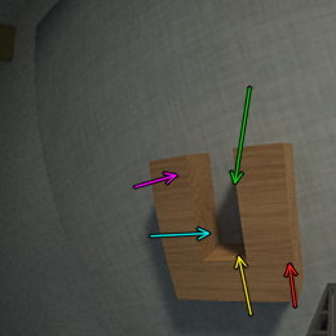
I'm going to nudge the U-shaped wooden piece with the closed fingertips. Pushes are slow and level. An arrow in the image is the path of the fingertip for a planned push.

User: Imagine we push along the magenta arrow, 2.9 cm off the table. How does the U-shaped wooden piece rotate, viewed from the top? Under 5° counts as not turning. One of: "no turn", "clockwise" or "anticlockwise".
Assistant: clockwise

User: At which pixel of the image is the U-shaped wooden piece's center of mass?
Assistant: (229, 230)

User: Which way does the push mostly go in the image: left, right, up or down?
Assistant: right

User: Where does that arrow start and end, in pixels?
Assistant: From (134, 186) to (175, 175)
